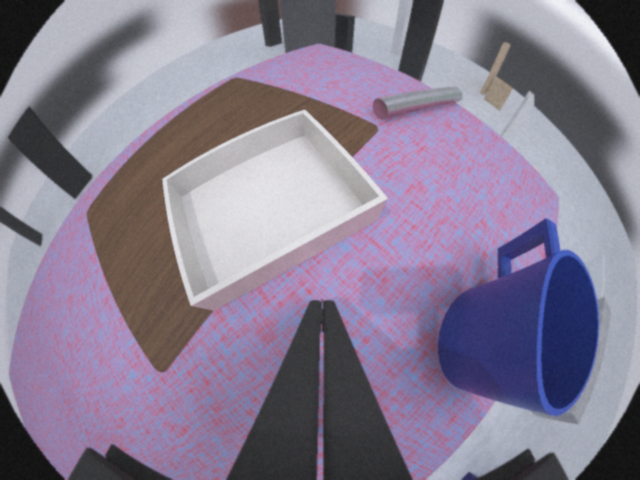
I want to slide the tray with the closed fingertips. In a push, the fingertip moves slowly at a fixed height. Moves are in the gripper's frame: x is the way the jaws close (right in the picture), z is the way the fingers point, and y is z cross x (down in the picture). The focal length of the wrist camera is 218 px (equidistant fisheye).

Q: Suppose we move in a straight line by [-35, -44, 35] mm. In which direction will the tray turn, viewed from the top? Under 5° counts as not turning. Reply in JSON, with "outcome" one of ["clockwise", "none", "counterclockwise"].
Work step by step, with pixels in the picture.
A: The push goes from [322, 304] to [270, 216].
In the picture, it goes mostly up.
The center of mass is at [261, 198]. Projected to the push's height, it's at [256, 188].
The push's line passes through the center of mass.
Pushing up, through the center of mass, slides it with almost no turn.
Answer: {"outcome": "none"}

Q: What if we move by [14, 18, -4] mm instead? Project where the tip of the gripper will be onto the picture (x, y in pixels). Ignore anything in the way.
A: [344, 331]
